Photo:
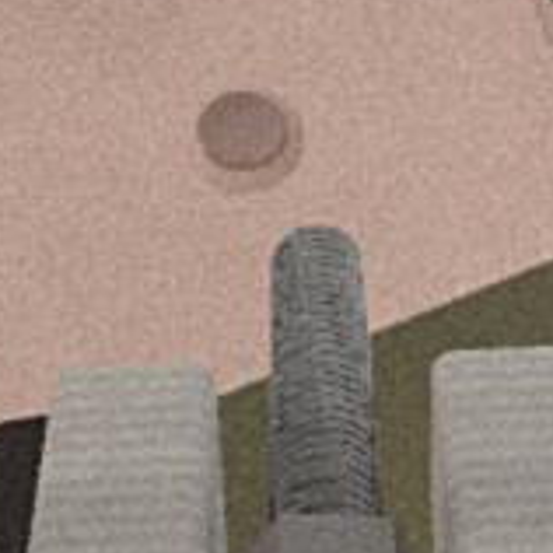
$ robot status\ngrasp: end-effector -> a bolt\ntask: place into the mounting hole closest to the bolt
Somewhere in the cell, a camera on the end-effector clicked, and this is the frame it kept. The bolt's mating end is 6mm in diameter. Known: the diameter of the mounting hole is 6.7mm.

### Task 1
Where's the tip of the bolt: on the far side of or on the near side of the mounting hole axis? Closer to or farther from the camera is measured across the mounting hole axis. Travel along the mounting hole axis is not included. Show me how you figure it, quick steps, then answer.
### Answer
Leading end at [316, 261], mounting hole at [242, 139]
Gap along the axis ≈ 19.2 mm
Pushed straight in, it lands at [311, 118]
Its miss has a component of 21.1 px to the near side
Scale that way ≈ 12.2 px/mm
Offset = 21.1 / 12.2 = 1.7 mm
=> Near side

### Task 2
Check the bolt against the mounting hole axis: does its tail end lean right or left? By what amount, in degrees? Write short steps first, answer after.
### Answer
Leading end at [316, 261]
20 mm back along its center line: [324, 459]
If it were straight, that would be at [323, 459]
The difference has a component of 0.4 px right
At about 18.4 px/mm, that's 0.4 / 18.4 = 0.0 mm
Its tail end leans asin(0.0 / 20) = 0° that way
=> 0°

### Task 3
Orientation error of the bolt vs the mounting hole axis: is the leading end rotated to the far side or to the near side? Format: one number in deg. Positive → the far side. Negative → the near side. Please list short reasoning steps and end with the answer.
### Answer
Leading end at [316, 261]
20 mm back along its center line: [324, 459]
If it were straight, that would be at [323, 459]
The difference has a component of 0.0 px to the near side
At about 14.92 px/mm, that's 0.0 / 14.92 = 0.0 mm
Its tail end leans asin(0.0 / 20) = 0° that way
=> 0
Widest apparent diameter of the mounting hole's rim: 93 px
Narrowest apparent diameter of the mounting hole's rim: 81 px
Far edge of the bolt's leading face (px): [316, 300]
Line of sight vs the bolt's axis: 32°
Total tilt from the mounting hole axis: 0°
